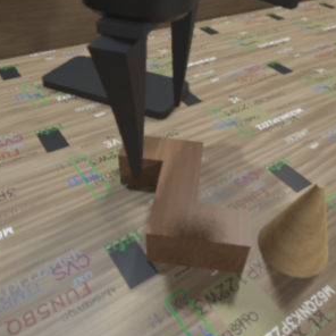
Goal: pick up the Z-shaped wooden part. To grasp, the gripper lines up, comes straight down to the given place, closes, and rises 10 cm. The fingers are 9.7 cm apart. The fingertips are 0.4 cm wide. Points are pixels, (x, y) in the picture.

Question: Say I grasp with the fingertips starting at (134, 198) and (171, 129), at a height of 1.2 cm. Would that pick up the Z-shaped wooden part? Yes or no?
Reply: Yes
